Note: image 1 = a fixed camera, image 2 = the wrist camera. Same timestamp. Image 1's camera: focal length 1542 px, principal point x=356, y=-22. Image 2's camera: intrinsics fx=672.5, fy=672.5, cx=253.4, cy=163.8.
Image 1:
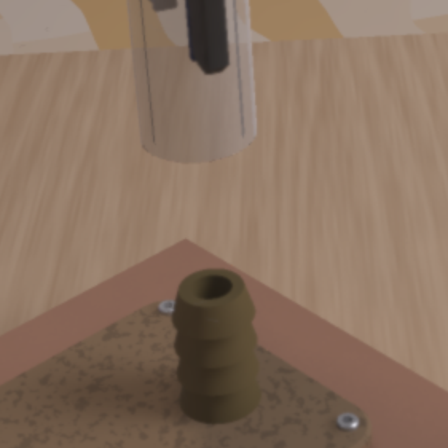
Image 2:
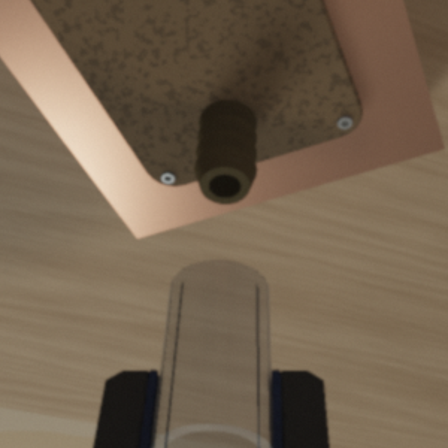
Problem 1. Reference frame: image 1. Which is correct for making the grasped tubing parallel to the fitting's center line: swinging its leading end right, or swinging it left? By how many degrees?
0°

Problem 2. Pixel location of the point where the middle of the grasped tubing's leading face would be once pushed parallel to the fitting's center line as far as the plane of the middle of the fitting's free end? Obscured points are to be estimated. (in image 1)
x=211, y=287

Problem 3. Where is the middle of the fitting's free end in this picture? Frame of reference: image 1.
x=211, y=287

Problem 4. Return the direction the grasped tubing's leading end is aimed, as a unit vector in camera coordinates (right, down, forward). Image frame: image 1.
[0.03, 0.92, 0.40]

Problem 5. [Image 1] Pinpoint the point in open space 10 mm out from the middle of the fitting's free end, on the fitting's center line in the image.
x=207, y=239

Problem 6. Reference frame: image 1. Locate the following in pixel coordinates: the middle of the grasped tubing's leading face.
x=198, y=134

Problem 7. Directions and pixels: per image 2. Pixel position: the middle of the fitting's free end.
x=224, y=186

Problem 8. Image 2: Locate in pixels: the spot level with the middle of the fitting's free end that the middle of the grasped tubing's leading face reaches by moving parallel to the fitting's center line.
x=224, y=186

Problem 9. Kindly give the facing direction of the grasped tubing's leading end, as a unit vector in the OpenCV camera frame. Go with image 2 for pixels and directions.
[0.00, -0.65, 0.76]

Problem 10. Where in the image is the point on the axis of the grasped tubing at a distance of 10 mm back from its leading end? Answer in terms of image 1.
x=194, y=82

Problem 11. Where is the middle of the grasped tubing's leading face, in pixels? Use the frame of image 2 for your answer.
x=219, y=291

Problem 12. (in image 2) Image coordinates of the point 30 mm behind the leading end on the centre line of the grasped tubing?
x=212, y=435

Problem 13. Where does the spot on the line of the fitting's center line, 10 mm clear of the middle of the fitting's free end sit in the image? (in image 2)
x=223, y=216

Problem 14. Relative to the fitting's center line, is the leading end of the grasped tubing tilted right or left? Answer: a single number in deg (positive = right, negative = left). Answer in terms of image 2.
0
